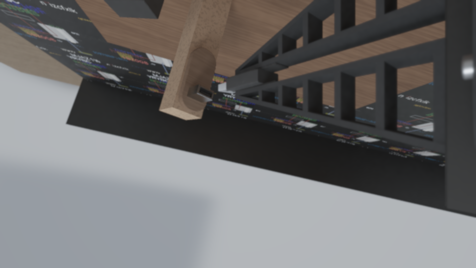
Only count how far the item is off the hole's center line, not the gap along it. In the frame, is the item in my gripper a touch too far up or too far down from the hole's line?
down
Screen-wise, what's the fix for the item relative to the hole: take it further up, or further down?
Take it further up on the screen.
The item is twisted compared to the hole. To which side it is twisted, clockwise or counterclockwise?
Counterclockwise
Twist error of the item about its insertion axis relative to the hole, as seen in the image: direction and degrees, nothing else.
counterclockwise 16°
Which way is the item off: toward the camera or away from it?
Toward the camera, 7 mm.
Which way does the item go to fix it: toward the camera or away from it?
Away from the camera, 7 mm.
